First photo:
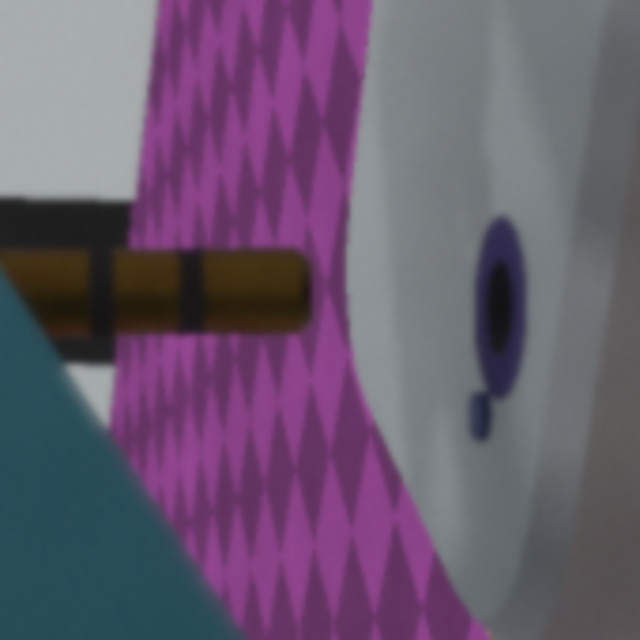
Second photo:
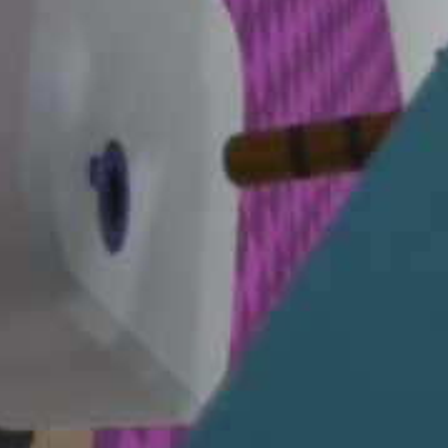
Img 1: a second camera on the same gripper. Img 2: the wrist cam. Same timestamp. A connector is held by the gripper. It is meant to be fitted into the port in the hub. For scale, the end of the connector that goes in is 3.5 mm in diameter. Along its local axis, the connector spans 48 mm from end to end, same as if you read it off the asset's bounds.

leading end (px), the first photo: [310, 290]
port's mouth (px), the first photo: [500, 307]
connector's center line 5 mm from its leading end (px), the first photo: [182, 291]
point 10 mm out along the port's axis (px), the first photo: [242, 300]
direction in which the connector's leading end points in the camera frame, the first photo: [0.99, -0.02, -0.15]
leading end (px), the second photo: [228, 163]
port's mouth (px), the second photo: [113, 196]
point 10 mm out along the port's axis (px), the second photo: [276, 192]
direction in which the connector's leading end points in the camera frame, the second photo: [-0.99, 0.15, 0.01]
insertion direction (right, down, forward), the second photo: [-1.00, 0.03, -0.03]
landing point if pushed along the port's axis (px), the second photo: [115, 166]
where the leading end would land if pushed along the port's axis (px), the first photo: [487, 295]

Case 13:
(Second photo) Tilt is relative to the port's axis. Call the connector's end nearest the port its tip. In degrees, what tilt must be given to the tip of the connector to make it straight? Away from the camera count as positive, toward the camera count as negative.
-3°

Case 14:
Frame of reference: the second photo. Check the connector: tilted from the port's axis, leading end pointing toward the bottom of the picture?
yes

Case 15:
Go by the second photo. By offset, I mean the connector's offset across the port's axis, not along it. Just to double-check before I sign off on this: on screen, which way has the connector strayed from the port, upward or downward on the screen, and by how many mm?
Upward, 2 mm

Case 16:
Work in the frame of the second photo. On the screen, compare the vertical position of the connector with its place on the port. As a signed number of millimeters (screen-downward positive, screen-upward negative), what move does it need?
+2 mm
